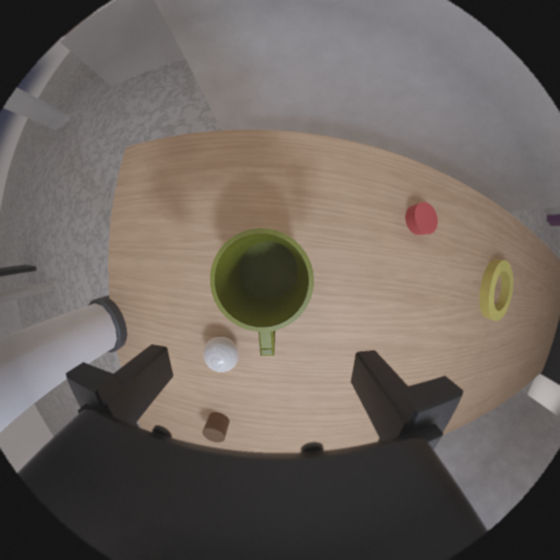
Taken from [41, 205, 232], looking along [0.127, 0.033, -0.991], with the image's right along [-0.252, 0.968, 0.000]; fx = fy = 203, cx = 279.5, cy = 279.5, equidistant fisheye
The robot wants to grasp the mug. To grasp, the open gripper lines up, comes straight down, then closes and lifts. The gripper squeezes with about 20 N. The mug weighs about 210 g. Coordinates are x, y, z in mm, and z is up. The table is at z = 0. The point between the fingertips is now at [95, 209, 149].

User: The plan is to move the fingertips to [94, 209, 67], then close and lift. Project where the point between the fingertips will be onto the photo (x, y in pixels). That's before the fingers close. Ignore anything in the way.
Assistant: [268, 316]

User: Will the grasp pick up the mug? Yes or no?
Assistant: Yes

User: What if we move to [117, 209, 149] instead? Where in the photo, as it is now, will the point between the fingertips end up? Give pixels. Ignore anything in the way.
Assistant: [249, 400]

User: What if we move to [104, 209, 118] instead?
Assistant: [260, 354]
